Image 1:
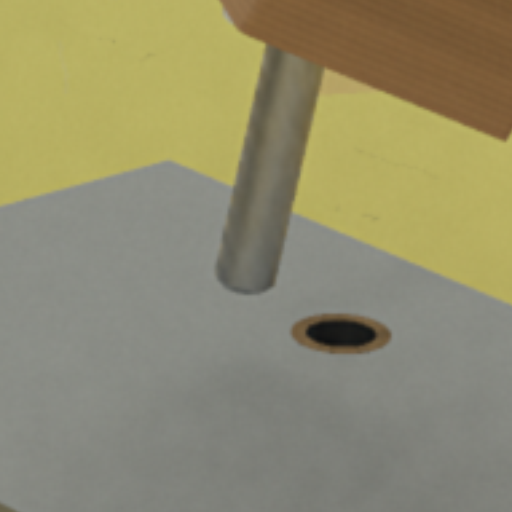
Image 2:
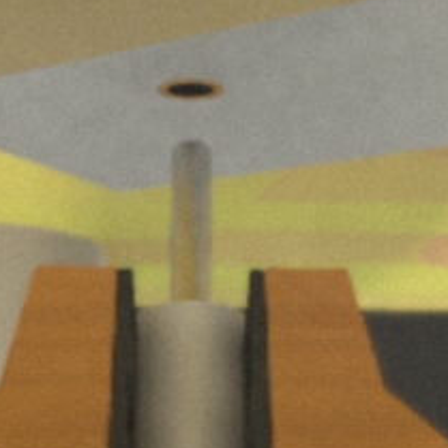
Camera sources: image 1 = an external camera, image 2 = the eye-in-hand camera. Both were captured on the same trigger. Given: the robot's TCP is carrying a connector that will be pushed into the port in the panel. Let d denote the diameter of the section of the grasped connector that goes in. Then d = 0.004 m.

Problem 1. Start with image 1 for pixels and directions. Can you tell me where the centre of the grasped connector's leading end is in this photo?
[242, 286]
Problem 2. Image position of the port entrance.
[341, 333]
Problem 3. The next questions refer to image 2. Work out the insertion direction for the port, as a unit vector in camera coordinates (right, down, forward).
[0.00, -0.95, 0.32]
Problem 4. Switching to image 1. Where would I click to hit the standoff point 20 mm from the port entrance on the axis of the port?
[363, 47]
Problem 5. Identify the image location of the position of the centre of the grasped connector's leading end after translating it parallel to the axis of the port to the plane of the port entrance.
[238, 339]
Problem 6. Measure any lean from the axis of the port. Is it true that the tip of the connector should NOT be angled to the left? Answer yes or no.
yes
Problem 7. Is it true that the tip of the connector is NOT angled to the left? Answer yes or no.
no
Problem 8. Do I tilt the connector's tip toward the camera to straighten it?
No.
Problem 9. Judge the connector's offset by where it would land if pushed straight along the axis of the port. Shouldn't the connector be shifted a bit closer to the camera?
No
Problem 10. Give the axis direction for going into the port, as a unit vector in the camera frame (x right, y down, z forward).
[-0.12, 0.96, 0.24]
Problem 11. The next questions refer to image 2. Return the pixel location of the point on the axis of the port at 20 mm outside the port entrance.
[189, 293]
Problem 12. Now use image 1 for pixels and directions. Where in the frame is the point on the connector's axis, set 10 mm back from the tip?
[275, 142]
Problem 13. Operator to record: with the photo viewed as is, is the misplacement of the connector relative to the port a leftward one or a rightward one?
Leftward
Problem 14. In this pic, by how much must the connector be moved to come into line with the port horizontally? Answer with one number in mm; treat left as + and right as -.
-7 mm
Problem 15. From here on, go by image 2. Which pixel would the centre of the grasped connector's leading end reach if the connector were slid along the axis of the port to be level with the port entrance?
[191, 110]
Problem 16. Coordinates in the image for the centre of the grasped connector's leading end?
[191, 145]
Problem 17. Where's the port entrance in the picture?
[190, 89]
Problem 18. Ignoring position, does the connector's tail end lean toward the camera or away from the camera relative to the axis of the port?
Toward
